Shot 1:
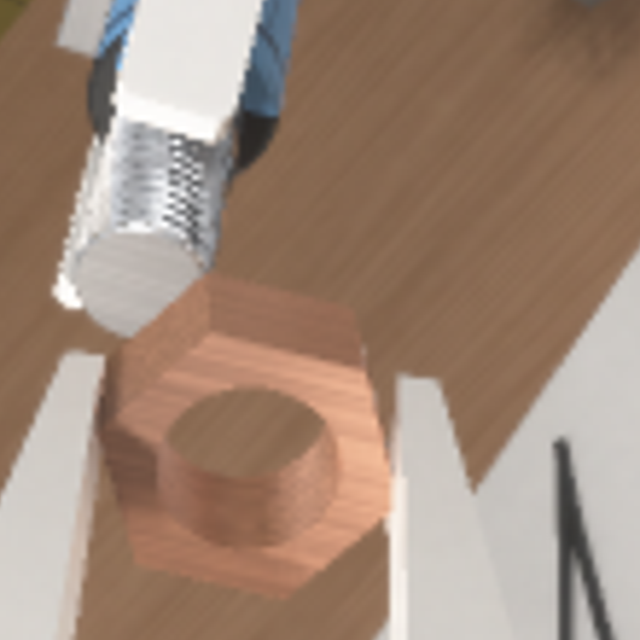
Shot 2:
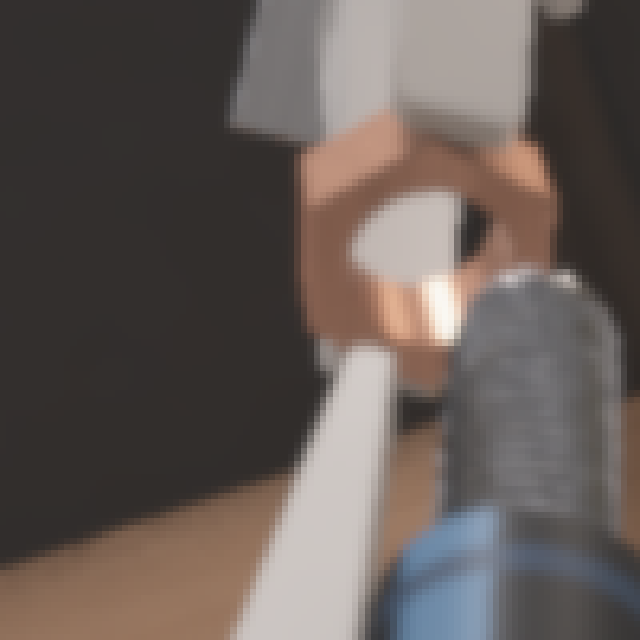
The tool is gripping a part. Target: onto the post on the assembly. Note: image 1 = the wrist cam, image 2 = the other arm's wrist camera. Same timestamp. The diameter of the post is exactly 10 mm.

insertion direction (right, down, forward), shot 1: [0.14, -0.51, 0.85]
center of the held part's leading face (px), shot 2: (431, 268)
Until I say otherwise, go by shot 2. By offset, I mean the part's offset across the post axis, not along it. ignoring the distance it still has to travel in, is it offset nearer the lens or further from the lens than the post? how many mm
further from the lens, 8 mm
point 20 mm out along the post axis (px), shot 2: (541, 169)
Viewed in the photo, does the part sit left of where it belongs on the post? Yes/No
Yes
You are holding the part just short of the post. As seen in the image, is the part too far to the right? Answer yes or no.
No
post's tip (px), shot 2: (534, 340)
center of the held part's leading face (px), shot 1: (242, 400)
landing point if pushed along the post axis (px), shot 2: (413, 438)
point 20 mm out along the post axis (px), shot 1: (98, 458)
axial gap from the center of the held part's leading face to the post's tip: 19 mm
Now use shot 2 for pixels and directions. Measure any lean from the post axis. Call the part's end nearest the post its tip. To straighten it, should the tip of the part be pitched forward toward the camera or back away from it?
The tip should be pitched back away from the camera.
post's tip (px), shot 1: (139, 285)
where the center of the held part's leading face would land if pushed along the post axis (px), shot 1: (268, 235)
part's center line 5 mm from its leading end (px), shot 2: (423, 235)
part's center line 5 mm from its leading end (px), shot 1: (246, 440)
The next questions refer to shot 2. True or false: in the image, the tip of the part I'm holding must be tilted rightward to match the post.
False
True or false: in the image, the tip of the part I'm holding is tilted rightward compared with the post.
True
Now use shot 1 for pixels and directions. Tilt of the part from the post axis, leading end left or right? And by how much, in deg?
6.5° left
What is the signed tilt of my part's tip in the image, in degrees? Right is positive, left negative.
-6.5°
